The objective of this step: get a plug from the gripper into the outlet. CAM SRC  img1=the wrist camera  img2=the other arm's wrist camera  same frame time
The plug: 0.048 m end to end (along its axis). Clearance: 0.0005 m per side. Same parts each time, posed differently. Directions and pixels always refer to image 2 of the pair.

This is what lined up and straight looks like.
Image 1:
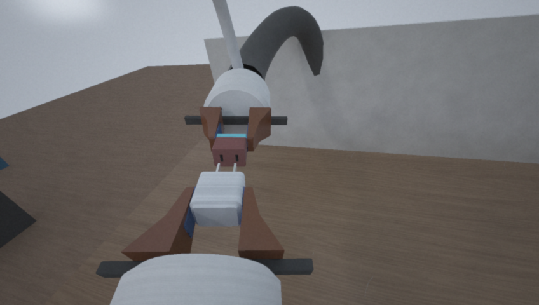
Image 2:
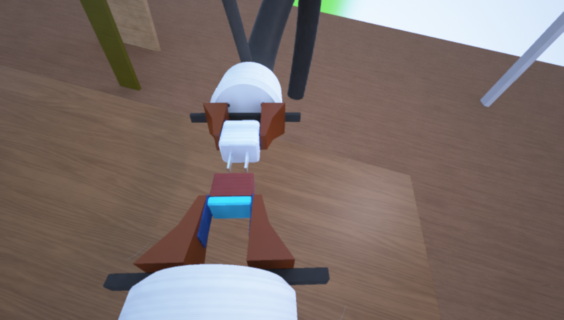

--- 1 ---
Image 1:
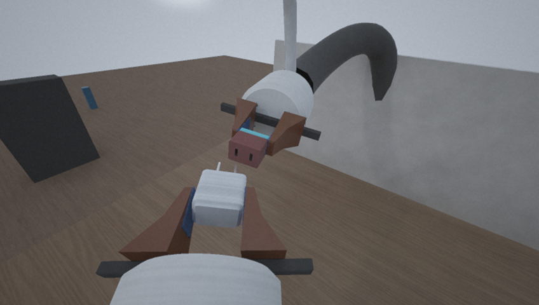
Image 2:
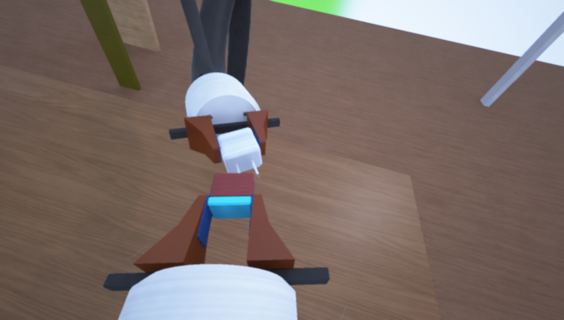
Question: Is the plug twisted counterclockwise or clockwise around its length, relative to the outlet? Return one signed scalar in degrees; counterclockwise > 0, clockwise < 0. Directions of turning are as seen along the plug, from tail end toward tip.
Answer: -3

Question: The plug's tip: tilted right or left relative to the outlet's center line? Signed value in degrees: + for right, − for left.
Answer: +20

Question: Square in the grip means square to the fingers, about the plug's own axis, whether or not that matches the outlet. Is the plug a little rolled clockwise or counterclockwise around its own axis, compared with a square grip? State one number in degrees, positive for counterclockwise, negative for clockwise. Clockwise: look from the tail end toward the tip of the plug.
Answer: -10

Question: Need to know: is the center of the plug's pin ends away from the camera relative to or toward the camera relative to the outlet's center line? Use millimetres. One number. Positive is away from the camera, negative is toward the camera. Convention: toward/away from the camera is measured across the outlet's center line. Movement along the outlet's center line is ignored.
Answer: +6.8

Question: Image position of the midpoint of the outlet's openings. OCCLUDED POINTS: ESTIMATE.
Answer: (235, 181)

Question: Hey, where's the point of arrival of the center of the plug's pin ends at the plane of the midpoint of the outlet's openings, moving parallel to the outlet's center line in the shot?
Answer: (249, 188)

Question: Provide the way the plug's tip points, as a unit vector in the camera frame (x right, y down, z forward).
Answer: [0.37, 0.68, -0.63]

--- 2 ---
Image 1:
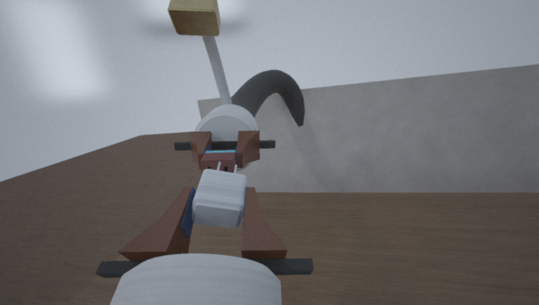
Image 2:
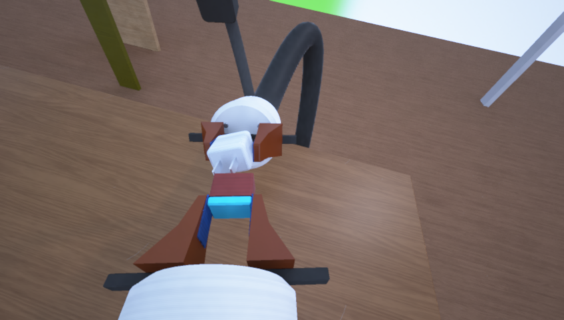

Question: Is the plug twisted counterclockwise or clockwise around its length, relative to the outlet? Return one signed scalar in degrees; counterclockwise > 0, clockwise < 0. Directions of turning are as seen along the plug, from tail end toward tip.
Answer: -13

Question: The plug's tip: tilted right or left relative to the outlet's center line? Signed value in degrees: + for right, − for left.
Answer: -8

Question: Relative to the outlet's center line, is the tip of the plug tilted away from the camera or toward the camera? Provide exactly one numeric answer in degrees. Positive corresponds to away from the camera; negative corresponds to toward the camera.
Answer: -16

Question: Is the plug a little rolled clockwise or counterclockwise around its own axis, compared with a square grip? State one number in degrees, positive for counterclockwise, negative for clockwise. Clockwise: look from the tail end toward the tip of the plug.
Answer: -13

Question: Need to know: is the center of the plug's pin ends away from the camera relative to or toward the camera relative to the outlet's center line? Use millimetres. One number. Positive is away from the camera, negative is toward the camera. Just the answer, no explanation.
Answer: -2.8

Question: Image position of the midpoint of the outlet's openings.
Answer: (235, 181)

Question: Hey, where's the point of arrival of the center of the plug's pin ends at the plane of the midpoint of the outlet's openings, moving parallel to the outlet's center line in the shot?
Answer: (222, 177)

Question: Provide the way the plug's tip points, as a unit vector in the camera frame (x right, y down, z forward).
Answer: [-0.02, 0.49, -0.87]

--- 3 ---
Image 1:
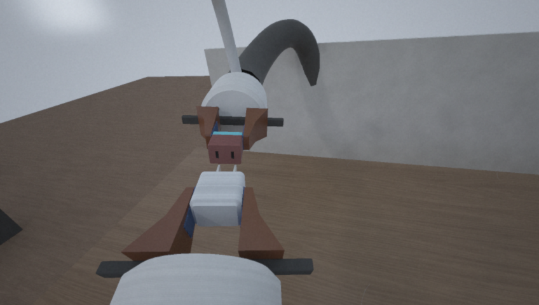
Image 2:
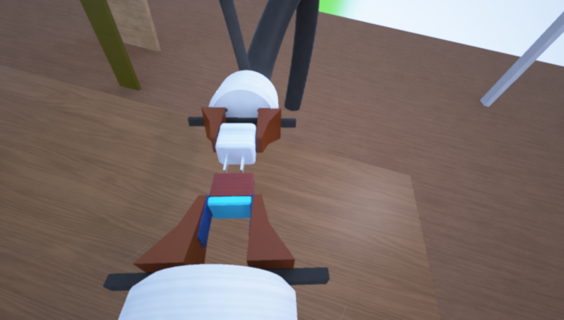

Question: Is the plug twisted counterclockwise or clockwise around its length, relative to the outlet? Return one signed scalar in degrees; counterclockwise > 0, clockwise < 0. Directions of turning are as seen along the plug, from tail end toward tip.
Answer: +1

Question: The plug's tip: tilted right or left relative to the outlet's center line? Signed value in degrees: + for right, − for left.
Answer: 0

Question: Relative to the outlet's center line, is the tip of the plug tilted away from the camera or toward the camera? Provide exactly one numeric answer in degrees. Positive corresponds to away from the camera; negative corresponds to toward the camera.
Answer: 0

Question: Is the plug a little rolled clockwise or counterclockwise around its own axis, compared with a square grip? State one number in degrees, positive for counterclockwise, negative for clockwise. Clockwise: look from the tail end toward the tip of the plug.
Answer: 0

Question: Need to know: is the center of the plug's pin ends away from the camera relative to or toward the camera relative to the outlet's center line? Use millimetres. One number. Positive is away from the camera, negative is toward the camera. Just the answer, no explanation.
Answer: +5.0

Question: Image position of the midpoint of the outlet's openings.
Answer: (235, 181)

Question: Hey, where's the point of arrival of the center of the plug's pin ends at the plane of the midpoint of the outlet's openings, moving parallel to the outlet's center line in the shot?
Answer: (231, 185)

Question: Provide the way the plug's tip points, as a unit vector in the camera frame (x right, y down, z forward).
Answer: [0.03, 0.73, -0.68]

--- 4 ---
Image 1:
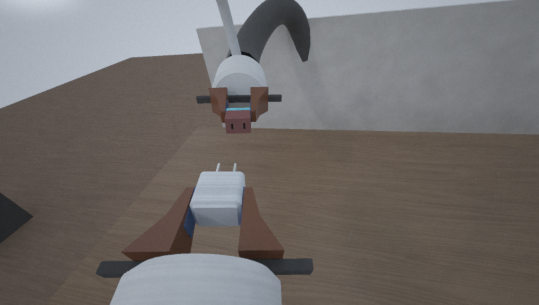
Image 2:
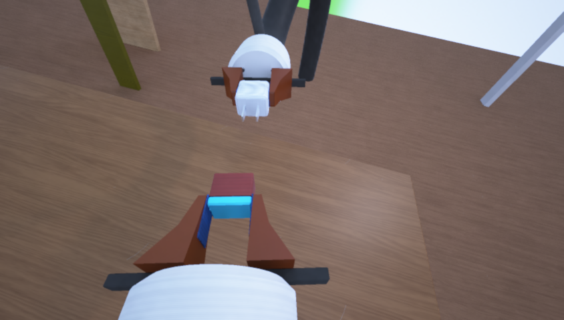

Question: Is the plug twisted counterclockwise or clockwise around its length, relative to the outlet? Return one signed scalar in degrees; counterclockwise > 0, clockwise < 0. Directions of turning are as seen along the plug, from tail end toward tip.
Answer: 0

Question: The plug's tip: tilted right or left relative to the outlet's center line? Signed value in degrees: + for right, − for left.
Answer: -3

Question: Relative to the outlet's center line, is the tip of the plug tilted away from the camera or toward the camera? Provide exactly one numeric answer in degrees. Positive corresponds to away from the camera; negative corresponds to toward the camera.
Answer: +3

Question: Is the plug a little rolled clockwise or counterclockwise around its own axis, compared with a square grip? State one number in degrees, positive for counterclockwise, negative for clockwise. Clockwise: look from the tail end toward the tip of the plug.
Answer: 0

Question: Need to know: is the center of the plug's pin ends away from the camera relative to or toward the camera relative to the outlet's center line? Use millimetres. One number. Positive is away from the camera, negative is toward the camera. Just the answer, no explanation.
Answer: -6.1

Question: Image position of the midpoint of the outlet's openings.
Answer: (235, 181)

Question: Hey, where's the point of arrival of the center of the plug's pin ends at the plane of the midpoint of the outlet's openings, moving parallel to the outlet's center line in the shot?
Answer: (242, 176)

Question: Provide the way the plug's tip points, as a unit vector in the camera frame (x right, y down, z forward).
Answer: [-0.03, 0.76, -0.65]
